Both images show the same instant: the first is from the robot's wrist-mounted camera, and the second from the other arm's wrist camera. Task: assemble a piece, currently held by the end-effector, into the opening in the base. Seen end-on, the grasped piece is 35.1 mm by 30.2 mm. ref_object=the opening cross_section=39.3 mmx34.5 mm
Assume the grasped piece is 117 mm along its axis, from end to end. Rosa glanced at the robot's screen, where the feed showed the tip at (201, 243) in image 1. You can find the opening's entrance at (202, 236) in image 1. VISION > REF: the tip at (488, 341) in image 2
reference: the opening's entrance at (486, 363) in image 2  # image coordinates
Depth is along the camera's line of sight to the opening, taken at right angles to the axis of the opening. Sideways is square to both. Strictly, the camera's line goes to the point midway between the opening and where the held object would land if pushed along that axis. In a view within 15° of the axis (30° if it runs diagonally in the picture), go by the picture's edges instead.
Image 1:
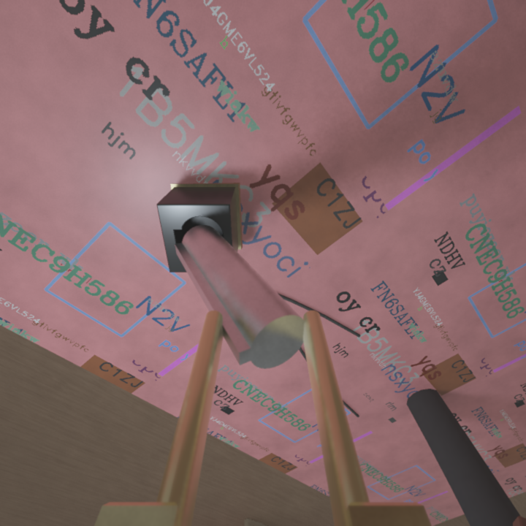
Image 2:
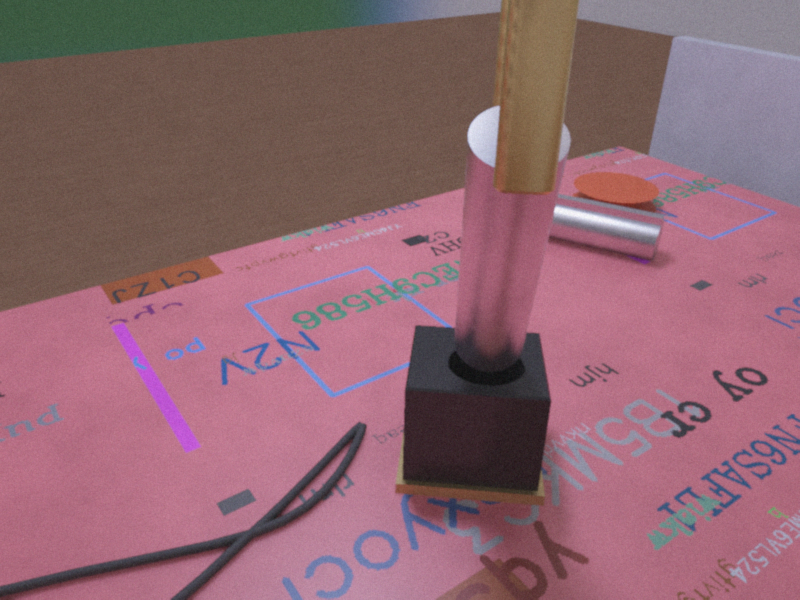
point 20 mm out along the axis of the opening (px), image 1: (197, 247)
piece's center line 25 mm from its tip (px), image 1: (212, 257)
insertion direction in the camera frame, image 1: [0.00, -0.50, 0.87]
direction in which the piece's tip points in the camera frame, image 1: [-0.47, -0.44, 0.77]
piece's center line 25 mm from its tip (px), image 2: (493, 309)
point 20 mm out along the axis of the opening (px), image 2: (489, 324)
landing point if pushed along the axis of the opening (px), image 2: (486, 366)
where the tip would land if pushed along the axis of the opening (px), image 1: (204, 236)
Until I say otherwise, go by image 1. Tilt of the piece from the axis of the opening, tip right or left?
left
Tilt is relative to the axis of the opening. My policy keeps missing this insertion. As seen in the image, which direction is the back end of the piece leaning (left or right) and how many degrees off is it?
Right, 25 degrees
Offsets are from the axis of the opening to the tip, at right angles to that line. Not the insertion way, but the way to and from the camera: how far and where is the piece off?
1.0 mm too close to the camera
